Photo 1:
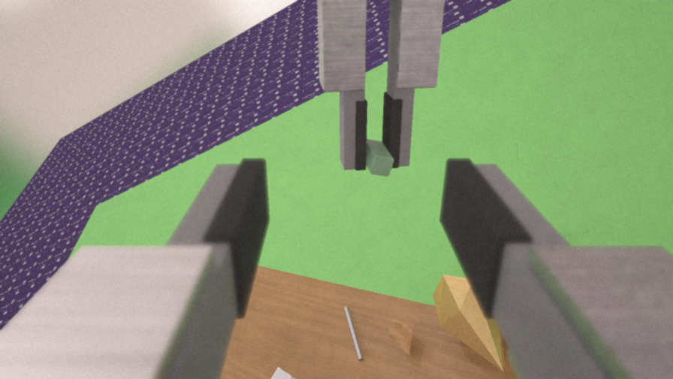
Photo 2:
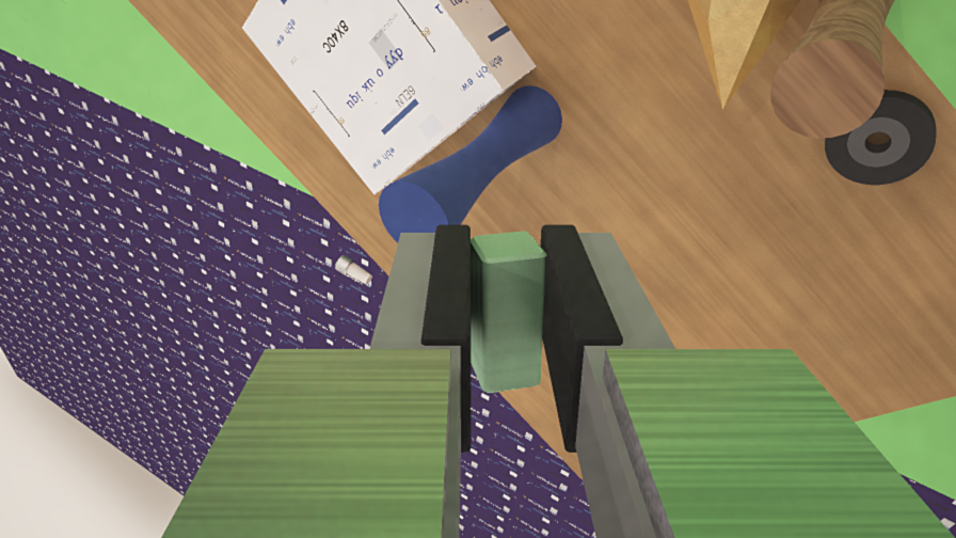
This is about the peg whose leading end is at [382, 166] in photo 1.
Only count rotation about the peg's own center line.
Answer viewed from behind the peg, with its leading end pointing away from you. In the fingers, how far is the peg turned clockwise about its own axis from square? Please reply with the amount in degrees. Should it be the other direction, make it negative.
-13

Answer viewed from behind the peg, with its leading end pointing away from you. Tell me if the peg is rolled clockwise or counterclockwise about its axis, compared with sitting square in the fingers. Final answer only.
Counterclockwise

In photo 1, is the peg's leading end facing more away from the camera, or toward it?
Toward

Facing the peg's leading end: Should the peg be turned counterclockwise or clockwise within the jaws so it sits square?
Counterclockwise

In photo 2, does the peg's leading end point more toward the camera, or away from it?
Away
